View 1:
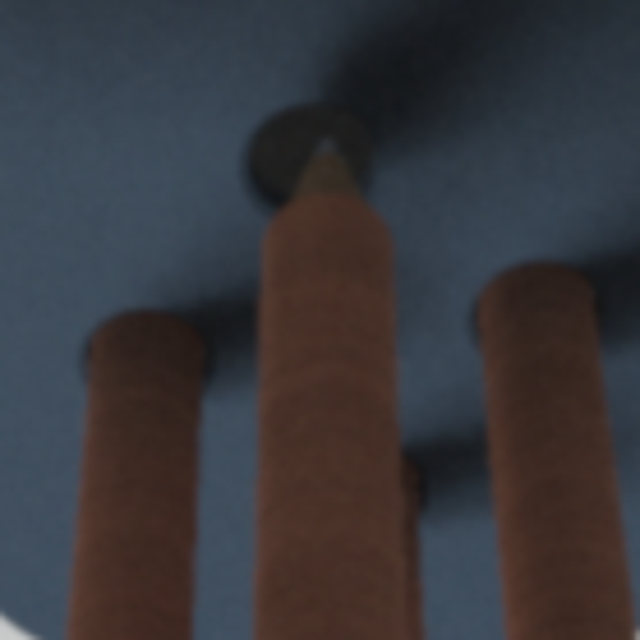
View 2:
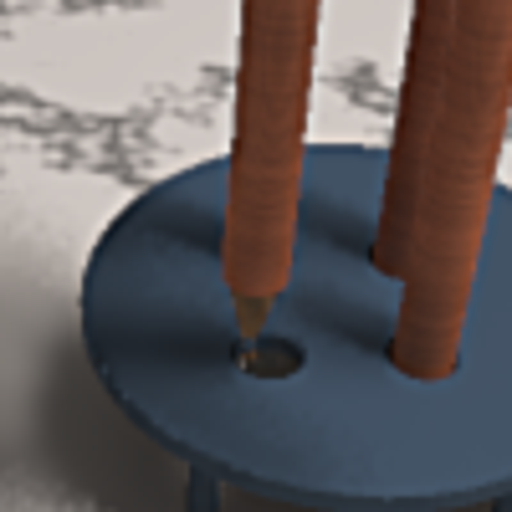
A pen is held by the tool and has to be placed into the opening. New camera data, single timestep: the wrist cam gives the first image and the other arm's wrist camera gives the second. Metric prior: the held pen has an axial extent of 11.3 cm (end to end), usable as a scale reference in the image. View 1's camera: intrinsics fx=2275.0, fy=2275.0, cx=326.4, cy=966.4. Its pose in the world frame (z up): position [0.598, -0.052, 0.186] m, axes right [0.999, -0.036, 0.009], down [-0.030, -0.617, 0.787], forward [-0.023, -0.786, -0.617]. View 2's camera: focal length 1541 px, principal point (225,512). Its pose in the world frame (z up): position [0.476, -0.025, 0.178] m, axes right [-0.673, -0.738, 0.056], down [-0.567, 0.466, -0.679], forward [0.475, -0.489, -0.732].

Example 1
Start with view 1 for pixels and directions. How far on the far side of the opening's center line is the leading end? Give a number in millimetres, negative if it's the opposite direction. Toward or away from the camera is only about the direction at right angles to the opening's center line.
-3.3
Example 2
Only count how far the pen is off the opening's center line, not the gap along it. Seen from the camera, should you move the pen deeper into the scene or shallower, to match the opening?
Deeper
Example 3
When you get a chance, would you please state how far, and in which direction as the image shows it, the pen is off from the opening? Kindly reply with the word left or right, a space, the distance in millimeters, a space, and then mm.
right 1.2 mm
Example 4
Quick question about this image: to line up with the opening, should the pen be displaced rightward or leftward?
It should be displaced leftward.
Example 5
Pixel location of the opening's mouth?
(312,168)
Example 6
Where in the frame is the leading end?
(327,143)
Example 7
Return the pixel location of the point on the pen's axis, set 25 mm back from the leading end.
(328,342)
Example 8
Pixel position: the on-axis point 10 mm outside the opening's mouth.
(313,242)
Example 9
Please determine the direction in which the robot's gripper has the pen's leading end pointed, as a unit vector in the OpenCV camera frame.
[0.00, -0.79, 0.62]
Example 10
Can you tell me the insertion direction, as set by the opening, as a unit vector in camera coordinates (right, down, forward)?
[-0.01, -0.79, 0.62]
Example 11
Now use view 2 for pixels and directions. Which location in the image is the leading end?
(248,349)
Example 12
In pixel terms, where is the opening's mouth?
(268,353)
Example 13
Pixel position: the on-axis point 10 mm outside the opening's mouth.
(274,301)
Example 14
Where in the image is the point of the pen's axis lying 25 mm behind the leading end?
(261,211)
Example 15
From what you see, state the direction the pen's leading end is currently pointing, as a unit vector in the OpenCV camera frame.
[-0.06, 0.68, 0.73]
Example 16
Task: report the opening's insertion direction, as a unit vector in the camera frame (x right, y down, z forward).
[-0.06, 0.68, 0.73]
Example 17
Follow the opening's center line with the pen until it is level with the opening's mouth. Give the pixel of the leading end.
(247,358)
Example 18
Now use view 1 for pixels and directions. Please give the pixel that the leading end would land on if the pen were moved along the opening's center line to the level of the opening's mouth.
(327,130)
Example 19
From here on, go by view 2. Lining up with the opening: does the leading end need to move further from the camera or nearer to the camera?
Further
